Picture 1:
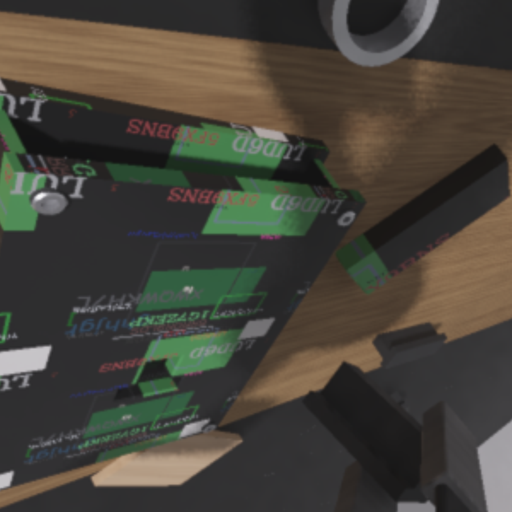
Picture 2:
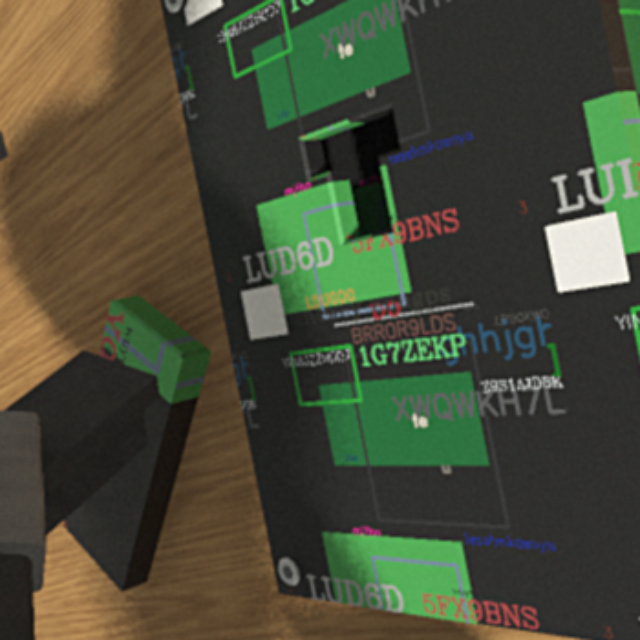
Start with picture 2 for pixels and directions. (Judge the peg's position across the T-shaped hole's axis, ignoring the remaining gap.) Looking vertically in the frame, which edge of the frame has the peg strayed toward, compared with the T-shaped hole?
The bottom edge

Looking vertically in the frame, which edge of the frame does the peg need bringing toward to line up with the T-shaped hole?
The top edge

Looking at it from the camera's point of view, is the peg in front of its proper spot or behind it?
behind

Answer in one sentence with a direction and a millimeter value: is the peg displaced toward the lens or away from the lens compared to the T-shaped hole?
It is displaced 32.8 mm away from the lens.

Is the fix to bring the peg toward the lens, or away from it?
Toward the lens, 32.8 mm.

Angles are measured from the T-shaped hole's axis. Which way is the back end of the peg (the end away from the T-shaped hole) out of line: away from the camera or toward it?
Toward it

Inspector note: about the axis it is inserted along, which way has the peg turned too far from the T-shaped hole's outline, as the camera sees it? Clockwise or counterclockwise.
clockwise

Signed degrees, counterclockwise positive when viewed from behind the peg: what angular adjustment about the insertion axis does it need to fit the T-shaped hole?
+25

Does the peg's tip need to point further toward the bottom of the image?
Yes
